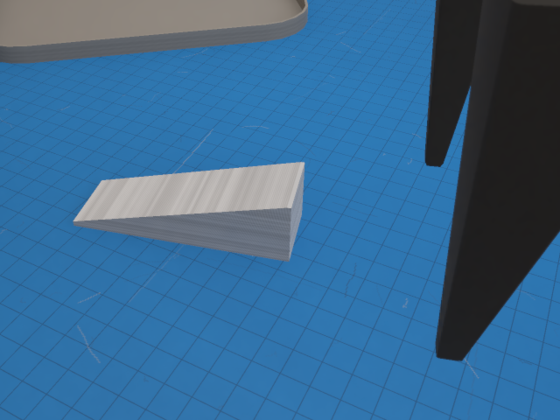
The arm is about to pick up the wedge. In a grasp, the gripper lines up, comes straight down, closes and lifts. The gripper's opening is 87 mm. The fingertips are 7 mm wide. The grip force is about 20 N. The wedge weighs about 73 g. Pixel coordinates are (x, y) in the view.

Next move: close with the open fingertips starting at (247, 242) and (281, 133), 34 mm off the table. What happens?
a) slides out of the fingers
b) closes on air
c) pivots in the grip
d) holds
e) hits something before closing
b
